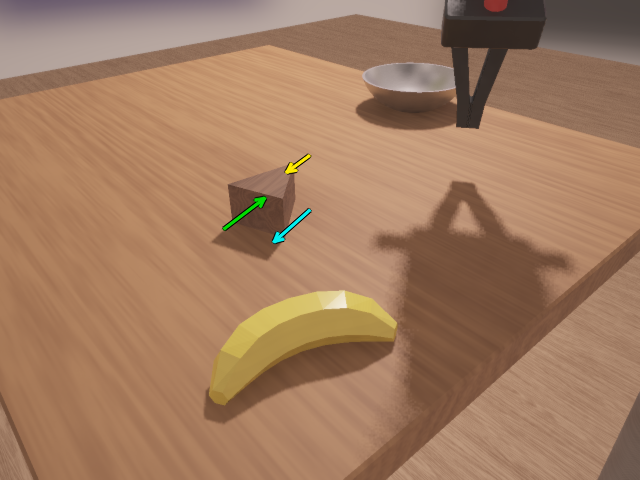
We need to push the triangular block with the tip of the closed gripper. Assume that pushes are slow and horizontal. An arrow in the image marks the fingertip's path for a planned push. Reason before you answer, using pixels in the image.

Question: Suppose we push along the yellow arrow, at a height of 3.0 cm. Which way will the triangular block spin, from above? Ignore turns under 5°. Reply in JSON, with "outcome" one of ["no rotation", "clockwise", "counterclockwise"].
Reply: Center of mass: [269, 200]
Path: [309, 155] to [287, 171]
Looking along the push, its line passes 0.1 cm right of the center of mass.
That leaves almost no lever to turn it.
Answer: {"outcome": "no rotation"}
